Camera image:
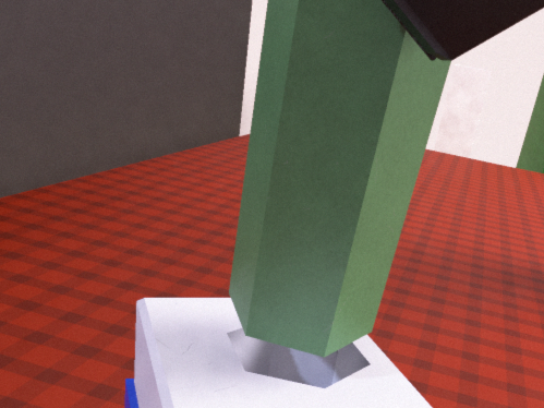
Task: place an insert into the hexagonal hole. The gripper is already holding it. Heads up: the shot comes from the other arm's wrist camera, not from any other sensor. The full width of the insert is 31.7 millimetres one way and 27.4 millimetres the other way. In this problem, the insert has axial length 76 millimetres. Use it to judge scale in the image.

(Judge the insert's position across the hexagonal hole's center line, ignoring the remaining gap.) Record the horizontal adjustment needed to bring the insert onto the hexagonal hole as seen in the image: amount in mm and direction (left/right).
0.9 mm right
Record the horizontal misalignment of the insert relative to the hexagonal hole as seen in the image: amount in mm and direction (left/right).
0.9 mm left
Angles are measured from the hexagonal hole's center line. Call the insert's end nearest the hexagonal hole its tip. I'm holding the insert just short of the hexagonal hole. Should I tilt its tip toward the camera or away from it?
Toward the camera.
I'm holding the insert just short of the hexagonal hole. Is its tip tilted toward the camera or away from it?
Away from the camera.
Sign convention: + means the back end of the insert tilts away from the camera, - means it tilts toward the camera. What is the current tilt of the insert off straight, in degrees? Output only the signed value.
-7
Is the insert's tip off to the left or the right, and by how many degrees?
The left, 3°
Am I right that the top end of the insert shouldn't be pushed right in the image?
Yes
